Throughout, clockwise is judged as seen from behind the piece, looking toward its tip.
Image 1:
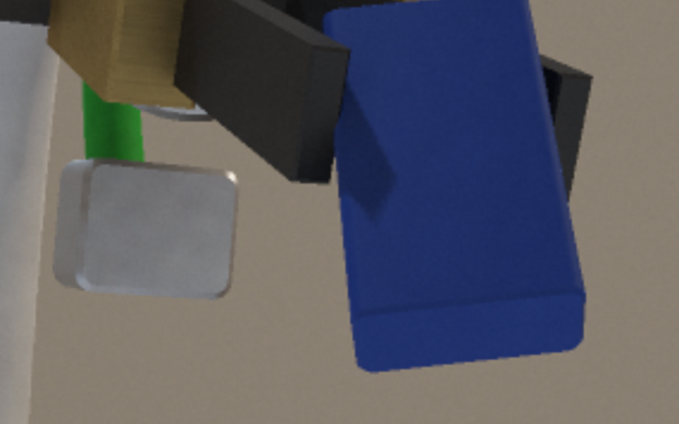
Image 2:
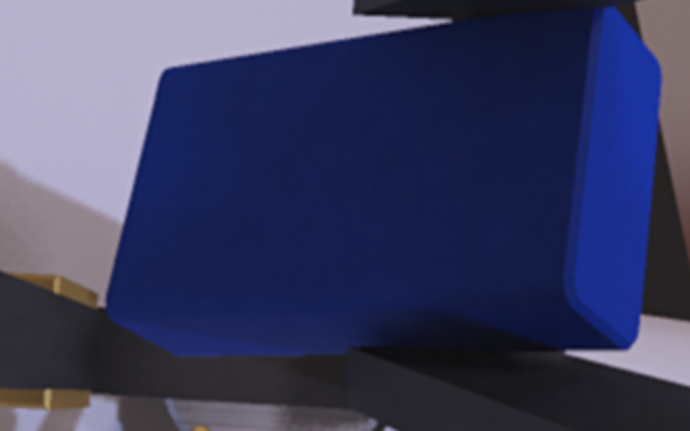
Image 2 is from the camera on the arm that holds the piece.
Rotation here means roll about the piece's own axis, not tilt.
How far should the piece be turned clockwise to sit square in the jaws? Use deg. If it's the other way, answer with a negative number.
-24

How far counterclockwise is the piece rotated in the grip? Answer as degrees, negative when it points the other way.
-24
